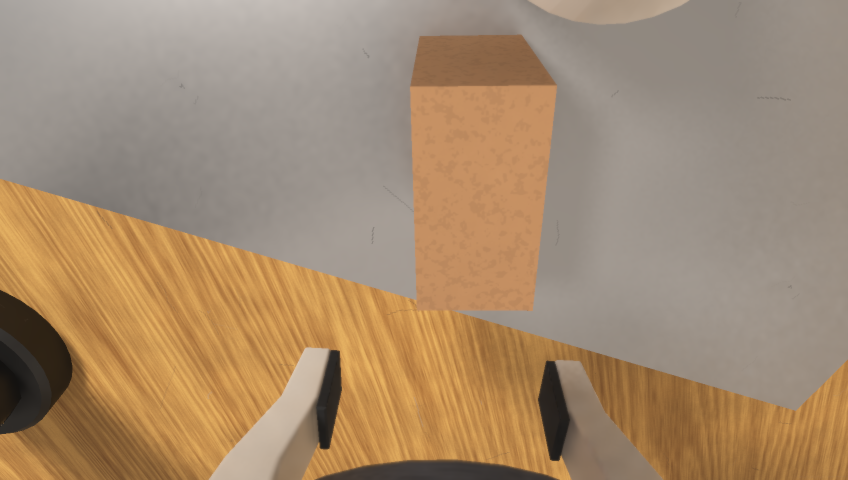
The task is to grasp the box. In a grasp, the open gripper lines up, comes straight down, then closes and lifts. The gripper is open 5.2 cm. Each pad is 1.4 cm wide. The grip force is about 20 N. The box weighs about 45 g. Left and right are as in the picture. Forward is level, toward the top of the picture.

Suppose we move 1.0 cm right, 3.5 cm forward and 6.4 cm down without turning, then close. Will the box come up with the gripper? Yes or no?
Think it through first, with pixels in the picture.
Open fingertips: (394, 150) and (552, 158)
Their height above the table: 3.9 cm
Way in: clear.
The fingers overlap it by 3.0 cm from their tips.
Width at the pads: 3.7 cm
Once gripped, the pads press on it head-on.
Weight: about 45 g
Center of mass: (472, 164), 0.5 cm horizontally from the middle of where it's gripped
The pads can hold that.
Answer: Yes
